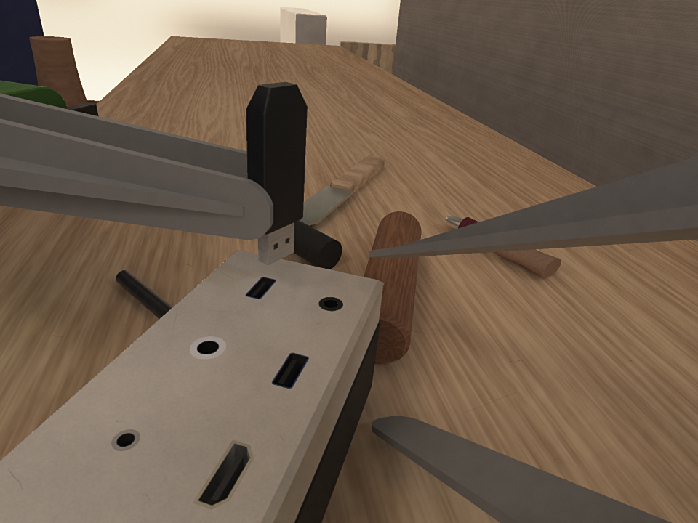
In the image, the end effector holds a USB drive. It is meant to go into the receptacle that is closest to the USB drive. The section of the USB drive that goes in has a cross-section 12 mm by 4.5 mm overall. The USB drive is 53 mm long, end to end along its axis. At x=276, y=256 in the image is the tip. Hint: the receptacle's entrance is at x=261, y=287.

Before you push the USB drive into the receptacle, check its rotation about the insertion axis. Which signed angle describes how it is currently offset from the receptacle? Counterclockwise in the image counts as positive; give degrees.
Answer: -19°

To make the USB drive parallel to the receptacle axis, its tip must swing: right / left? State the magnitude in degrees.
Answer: 1 degree right

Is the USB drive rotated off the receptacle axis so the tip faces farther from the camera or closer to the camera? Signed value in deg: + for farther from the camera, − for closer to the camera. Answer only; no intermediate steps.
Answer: 0

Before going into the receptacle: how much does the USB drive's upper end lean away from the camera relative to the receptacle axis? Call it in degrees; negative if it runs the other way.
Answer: 0

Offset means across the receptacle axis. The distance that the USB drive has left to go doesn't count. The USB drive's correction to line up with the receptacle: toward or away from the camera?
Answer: Away

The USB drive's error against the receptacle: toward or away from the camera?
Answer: Toward

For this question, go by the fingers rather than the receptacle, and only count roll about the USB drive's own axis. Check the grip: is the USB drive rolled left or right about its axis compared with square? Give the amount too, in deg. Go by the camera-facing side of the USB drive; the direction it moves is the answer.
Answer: 19 degrees left
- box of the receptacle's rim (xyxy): [245, 277, 275, 298]
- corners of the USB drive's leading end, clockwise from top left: x=257, y=261, x=283, y=248, x=294, y=252, x=268, y=266
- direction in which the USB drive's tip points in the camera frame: [-0.08, 0.87, 0.49]

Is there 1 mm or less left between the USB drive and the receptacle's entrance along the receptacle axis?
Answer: no
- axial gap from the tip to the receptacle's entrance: 13 mm
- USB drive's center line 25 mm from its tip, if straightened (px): x=276, y=183
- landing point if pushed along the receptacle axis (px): x=276, y=290
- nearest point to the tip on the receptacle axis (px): x=260, y=253
